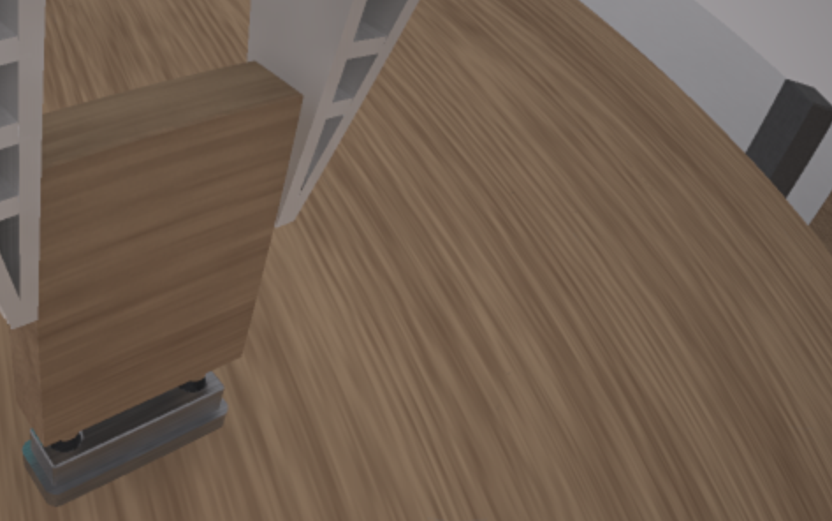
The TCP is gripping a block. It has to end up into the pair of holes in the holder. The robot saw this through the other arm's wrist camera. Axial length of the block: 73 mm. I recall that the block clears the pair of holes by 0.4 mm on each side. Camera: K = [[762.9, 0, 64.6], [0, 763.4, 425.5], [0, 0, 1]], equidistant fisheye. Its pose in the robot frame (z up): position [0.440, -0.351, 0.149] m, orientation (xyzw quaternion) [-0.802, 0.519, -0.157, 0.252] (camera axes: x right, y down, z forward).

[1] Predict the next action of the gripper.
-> It's lined up and straight, so guide it straight in.

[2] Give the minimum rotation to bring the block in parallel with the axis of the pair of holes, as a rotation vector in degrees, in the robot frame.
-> [0, 0, 0]

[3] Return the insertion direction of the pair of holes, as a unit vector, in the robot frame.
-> [0.00, 0.00, -1.00]

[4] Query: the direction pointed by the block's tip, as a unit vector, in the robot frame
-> [0.00, 0.00, -1.00]
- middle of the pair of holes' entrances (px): (130,406)
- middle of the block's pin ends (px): (130,400)
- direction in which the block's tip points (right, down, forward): [0.01, 0.57, 0.82]
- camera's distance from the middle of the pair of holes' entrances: 16.8 cm
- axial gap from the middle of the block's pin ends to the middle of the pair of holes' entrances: 2.4 mm
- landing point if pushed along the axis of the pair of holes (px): (130,406)
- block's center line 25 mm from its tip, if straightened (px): (138,322)
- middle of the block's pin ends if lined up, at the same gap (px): (130,400)
